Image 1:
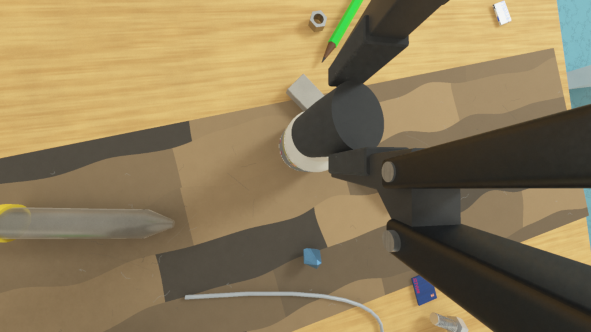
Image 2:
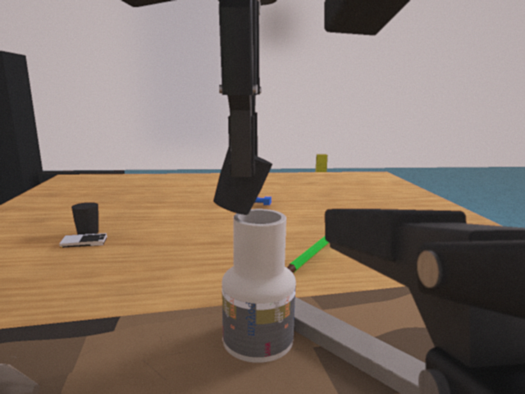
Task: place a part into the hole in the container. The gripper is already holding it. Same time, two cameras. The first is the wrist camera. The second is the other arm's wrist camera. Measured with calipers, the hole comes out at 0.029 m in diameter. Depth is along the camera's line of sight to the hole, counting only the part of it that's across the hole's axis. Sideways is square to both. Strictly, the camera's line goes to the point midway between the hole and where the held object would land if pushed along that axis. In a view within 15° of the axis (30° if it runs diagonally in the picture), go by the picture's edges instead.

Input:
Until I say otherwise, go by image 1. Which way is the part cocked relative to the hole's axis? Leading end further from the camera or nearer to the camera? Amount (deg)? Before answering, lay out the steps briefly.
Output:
Leading end at (310,135)
30 mm back along its center line: (350,120)
If it were straight, that would be at (328,124)
The difference has a component of 23.2 px further from the camera
At about 2.22 px/mm, that's 23.2 / 2.22 = 10.5 mm
Its rear end leans asin(10.5 / 30) = 20° that way, so its leading end points nearer to the camera
=> Nearer, 20°
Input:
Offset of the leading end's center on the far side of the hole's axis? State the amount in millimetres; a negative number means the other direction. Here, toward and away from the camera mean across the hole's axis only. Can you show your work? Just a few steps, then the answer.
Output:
Image 1: leading end at (310,135), hole at (337,130)
Image 2: leading end at (231,206), hole at (259,216)
Let g be the gap along the axis, d the offset away from image 1's camera, and s the offset downward in image 1
s ≈ -4.7 mm
In image 1 it looks -14.1 mm out along the axis: 0.4 g + 0.92 d + 0.04 s = -14.1
In image 2 it looks 6.1 mm out along the axis: 0.95 g + 0.14 d - 0.29 s = 6.1
Solving: g = 7.7 mm, d = -18.5 mm
=> -18.5
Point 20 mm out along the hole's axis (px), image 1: (351,123)
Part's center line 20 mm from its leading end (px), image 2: (241,178)
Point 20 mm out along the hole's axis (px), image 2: (260,187)
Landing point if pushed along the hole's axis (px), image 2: (231,218)
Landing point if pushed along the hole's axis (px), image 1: (307,137)
